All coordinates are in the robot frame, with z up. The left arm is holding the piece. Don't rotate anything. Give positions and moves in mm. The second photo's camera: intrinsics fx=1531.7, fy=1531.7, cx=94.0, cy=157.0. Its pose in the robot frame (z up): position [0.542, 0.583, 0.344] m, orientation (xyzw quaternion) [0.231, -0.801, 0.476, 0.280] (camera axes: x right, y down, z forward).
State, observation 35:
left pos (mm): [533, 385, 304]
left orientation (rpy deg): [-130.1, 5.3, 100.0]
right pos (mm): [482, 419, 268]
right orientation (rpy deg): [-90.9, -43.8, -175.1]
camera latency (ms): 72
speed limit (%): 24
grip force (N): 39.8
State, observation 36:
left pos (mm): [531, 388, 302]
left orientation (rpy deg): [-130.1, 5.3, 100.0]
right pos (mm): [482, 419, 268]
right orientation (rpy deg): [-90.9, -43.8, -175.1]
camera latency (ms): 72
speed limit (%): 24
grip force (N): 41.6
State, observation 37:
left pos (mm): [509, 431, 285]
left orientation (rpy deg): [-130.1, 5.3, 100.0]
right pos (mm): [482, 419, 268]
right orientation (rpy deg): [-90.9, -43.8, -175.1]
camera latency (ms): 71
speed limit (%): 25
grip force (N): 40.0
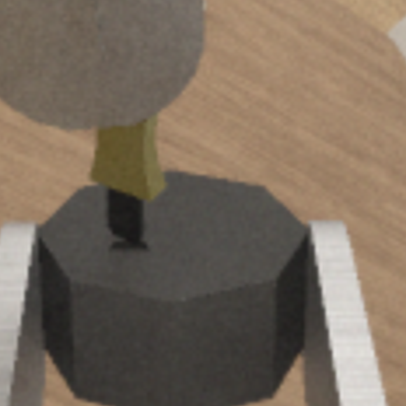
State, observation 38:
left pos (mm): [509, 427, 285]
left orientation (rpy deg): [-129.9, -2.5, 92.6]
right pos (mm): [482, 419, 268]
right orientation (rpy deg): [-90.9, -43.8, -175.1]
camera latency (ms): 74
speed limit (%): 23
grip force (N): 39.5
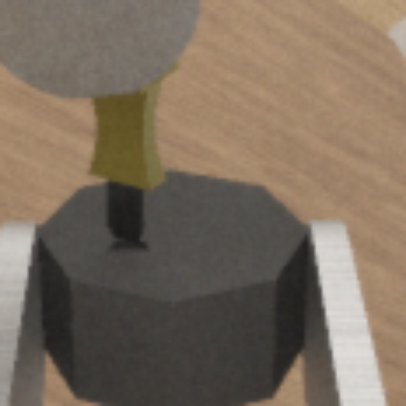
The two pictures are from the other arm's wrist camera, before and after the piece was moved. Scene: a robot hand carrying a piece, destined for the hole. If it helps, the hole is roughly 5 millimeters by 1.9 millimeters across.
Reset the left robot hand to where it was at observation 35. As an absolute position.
[533, 385, 304]
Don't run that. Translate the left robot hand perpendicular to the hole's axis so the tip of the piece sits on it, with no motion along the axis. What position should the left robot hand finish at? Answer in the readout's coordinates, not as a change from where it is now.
[509, 428, 285]
